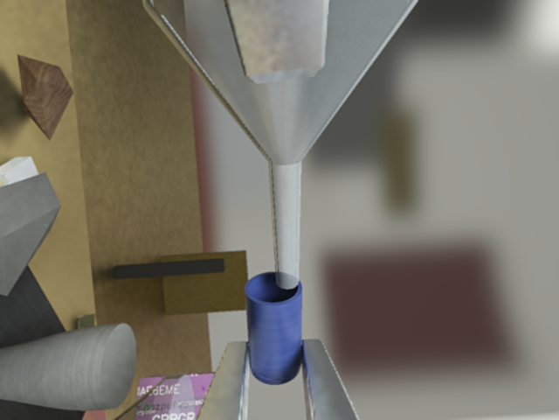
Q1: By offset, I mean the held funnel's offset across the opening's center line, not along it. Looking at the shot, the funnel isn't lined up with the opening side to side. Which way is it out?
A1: Right

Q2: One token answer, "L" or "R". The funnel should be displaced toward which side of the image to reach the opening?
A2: L

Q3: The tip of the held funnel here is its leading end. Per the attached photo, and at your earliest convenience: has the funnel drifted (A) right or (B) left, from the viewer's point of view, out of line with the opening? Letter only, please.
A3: A

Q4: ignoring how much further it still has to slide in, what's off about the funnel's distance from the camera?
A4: it's too far

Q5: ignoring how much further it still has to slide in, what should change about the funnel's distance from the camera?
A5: make it closer
